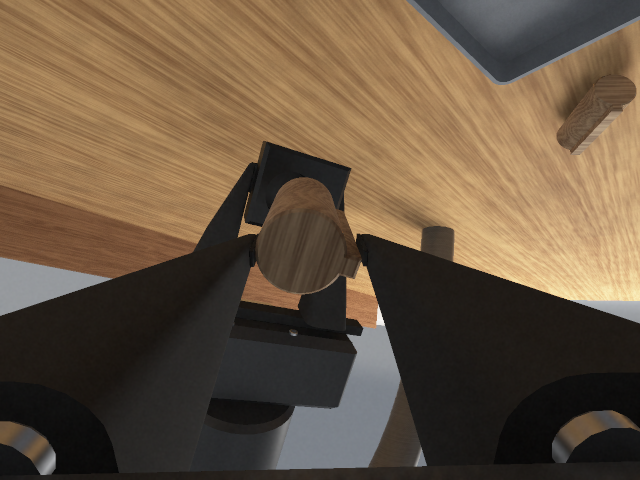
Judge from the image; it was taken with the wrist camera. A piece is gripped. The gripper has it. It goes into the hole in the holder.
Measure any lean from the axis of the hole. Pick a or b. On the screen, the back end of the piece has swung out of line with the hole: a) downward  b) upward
a

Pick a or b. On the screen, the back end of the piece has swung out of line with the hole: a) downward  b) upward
a

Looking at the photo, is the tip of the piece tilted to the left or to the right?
To the right.

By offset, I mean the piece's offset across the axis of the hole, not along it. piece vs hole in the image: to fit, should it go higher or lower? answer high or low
low

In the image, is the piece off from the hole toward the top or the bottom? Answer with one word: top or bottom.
top

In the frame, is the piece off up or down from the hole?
up
